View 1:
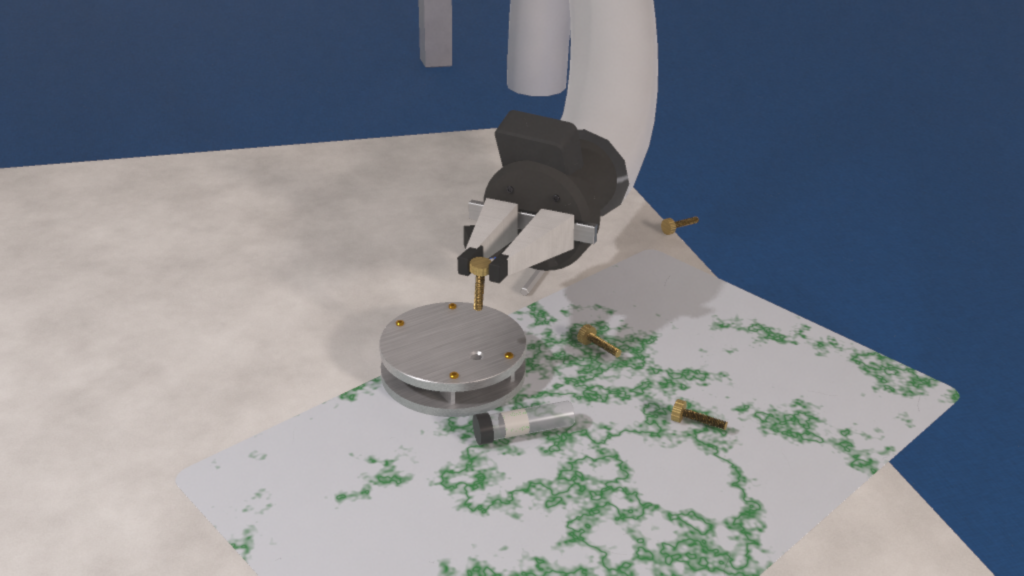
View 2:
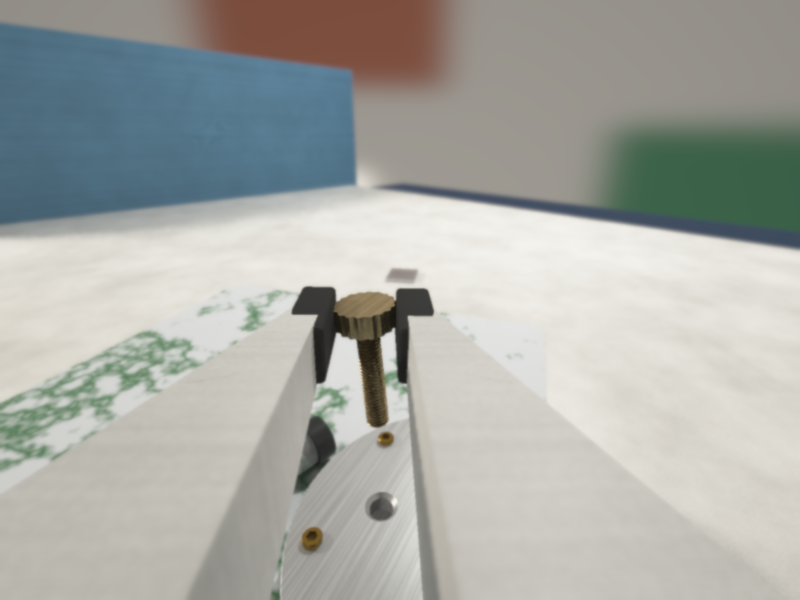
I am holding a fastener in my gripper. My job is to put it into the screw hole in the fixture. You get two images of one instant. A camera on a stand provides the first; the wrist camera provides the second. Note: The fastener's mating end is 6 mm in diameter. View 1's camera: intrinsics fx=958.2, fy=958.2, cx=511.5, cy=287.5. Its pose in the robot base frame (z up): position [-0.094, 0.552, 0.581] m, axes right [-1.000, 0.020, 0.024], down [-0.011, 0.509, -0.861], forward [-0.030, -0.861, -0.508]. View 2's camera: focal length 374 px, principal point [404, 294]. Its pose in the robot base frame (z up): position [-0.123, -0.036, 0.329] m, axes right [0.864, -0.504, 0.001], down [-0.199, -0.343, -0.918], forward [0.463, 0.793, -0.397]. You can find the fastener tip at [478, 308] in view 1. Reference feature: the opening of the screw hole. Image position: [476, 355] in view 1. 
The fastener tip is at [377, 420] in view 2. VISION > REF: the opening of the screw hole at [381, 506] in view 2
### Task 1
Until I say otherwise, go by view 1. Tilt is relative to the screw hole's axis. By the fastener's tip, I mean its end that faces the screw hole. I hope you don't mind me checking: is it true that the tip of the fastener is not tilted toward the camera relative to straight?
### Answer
Yes
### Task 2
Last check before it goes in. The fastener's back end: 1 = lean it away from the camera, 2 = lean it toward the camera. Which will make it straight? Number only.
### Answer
1
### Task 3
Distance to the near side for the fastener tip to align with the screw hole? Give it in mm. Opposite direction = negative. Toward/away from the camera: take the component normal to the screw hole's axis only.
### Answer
1.8
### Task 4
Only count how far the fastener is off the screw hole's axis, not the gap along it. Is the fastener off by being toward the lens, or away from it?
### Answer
Away from the lens, 1.8 mm.
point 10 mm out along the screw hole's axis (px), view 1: [476, 342]
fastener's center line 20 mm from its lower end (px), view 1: [480, 281]
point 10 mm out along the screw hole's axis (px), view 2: [380, 482]
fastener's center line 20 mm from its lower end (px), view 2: [370, 355]
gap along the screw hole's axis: 35.2 mm
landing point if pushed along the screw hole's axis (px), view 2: [381, 512]
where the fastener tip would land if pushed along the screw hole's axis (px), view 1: [477, 354]
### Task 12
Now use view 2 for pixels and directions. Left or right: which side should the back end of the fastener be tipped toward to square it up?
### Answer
Right
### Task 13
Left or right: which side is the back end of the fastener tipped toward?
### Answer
Left
